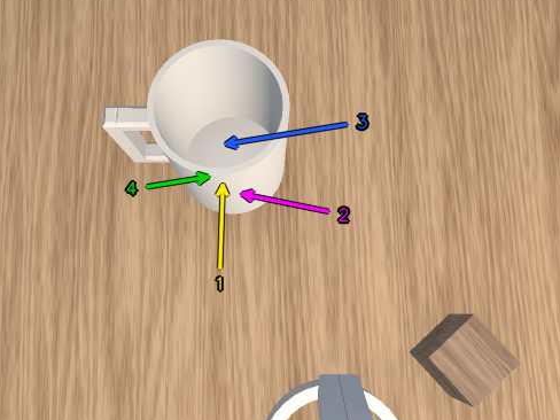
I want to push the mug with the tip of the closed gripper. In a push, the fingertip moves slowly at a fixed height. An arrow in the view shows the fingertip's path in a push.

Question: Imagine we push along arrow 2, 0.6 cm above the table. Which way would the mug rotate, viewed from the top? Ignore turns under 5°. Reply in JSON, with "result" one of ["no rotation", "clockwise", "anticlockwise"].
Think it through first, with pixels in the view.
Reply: The push goes from [327, 211] to [242, 194].
In the view, it goes mostly left.
The center of mass is at [217, 143]. Projected to the push's height, it's at [223, 161].
The push's line passes below the center of mass.
Pushing left, below the center of mass, turns it clockwise.
Answer: {"result": "clockwise"}
